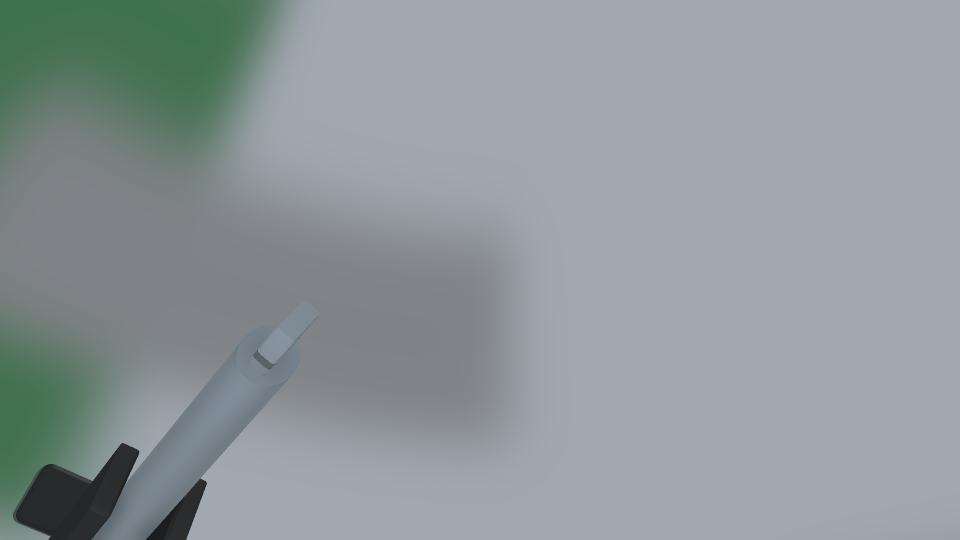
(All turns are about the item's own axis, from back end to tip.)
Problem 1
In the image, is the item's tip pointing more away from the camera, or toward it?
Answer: toward

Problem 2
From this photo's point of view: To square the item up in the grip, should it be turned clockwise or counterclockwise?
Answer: counterclockwise
